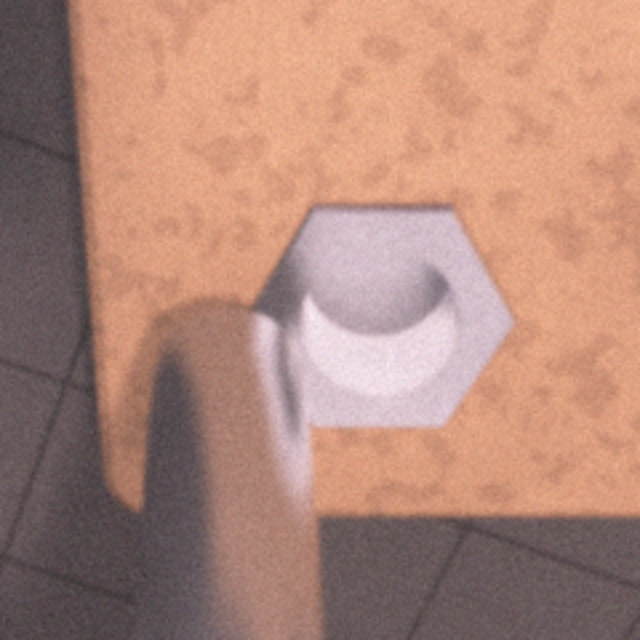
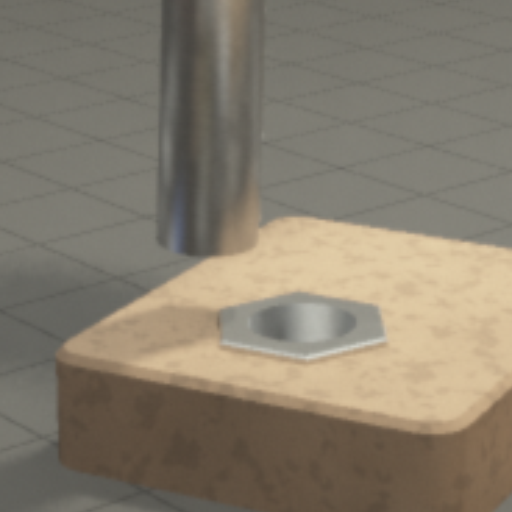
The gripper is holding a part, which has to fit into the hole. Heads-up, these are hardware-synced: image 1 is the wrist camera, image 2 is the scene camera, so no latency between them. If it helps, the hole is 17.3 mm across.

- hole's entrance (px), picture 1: (380, 323)
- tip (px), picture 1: (227, 379)
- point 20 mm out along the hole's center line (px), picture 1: (385, 407)
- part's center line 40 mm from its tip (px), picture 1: (230, 586)
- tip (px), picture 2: (207, 239)
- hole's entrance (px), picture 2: (302, 322)
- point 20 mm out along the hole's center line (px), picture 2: (301, 200)
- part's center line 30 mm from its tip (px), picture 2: (212, 56)
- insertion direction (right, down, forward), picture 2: [0.00, 0.97, 0.24]
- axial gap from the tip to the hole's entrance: 12 mm
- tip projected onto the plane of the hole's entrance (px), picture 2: (208, 308)
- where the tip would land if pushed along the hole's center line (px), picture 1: (231, 332)
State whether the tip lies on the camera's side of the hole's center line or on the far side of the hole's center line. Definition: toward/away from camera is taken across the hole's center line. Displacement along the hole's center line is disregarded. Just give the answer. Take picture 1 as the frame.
far side
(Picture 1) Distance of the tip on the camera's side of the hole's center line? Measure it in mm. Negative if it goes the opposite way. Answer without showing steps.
-1
